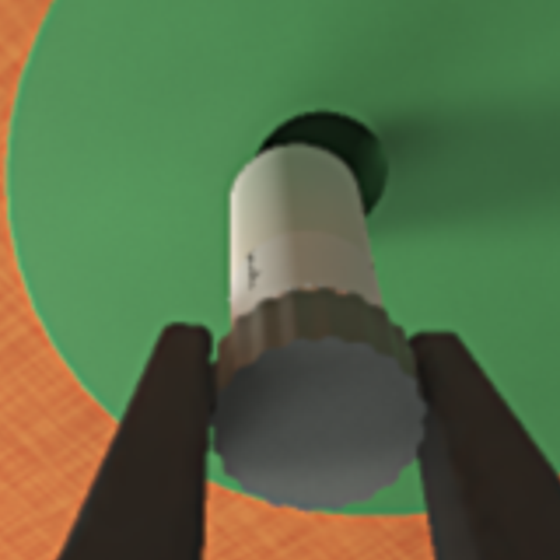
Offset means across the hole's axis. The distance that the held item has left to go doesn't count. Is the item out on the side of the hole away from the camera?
Yes
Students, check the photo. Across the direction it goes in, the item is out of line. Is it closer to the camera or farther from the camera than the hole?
Farther
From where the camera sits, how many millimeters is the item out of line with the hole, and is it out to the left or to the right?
4.2 mm, to the left
